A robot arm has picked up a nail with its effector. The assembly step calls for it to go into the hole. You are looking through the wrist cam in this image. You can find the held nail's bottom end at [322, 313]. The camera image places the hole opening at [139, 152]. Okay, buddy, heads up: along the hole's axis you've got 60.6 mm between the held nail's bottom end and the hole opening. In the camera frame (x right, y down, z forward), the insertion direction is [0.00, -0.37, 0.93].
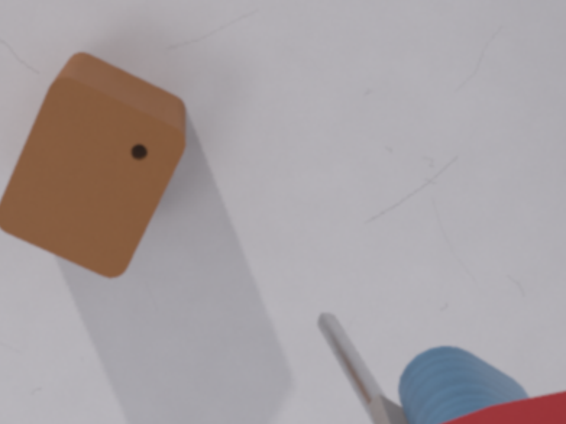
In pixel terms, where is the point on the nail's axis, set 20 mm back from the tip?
[349, 359]
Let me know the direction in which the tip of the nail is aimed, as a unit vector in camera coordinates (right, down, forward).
[-0.05, -0.29, 0.96]
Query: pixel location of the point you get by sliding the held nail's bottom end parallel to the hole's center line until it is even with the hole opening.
[286, 200]
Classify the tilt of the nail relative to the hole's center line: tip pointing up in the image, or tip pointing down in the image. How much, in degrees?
5° down
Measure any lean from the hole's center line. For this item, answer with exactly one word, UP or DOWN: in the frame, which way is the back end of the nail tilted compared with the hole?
UP
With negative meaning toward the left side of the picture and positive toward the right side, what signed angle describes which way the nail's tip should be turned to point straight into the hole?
+3°
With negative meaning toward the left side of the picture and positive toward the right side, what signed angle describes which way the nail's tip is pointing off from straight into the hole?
-3°
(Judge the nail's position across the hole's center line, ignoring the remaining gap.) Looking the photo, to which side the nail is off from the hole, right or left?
Right
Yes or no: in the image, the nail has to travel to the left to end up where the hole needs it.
Yes
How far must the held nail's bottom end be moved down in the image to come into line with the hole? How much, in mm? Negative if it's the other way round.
-9.7
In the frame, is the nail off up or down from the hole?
down
